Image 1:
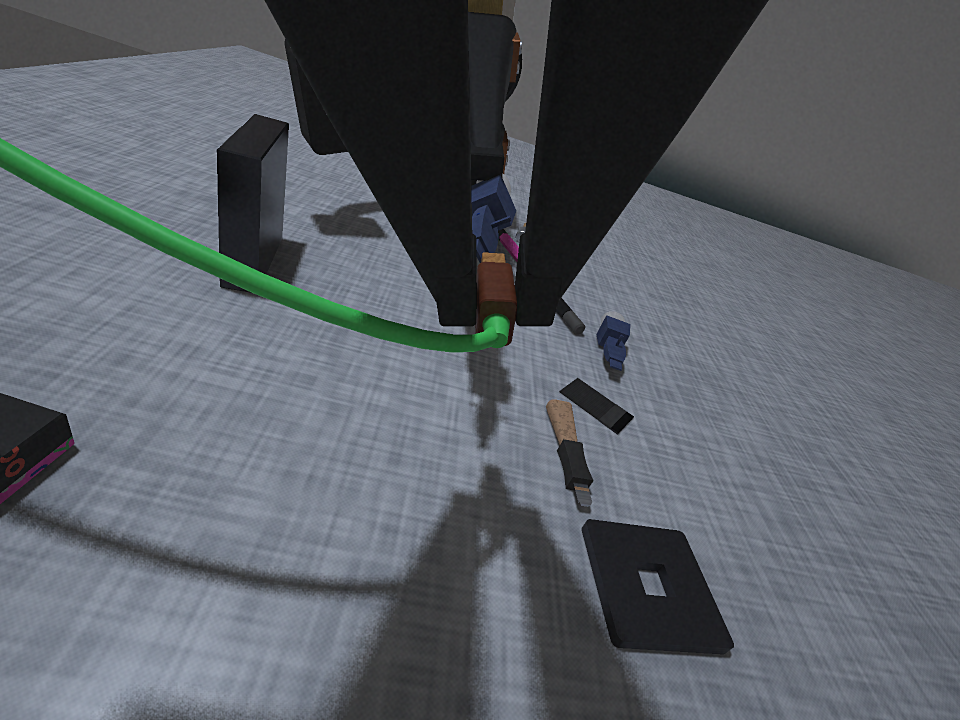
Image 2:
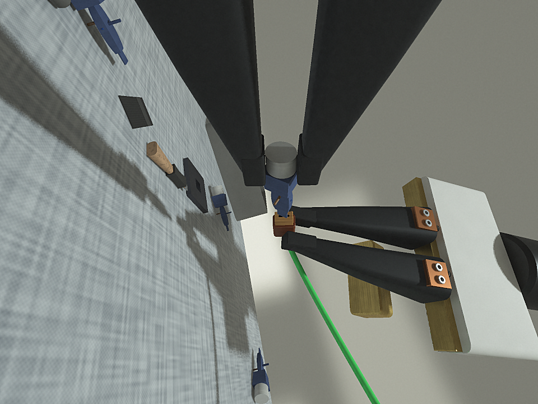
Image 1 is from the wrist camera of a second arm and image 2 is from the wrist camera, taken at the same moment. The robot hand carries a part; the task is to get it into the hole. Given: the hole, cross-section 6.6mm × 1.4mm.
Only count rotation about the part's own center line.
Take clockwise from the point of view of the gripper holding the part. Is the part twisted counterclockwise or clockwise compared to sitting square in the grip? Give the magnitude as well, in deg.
30 degrees clockwise
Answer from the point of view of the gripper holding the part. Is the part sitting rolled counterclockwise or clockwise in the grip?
clockwise
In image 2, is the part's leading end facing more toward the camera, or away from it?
away
